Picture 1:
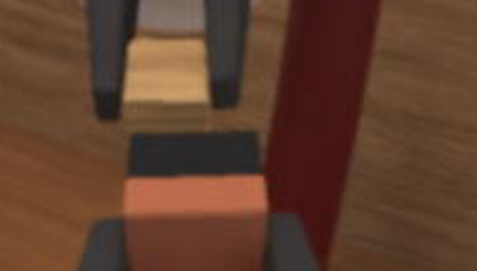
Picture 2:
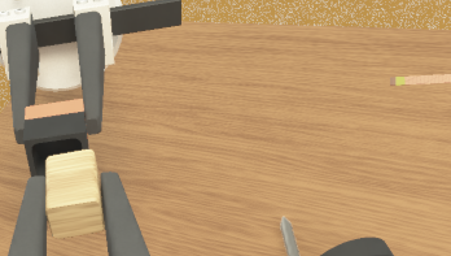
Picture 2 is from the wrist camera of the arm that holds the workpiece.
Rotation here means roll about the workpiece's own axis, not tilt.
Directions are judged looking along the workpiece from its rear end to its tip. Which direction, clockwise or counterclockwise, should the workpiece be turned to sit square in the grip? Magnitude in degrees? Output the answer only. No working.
clockwise, 8°
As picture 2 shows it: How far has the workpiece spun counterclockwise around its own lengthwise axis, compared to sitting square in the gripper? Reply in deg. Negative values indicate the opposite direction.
8
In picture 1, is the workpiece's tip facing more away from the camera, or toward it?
toward
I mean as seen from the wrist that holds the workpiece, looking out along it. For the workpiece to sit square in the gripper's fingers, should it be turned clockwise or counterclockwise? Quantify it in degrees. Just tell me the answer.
clockwise, 8°
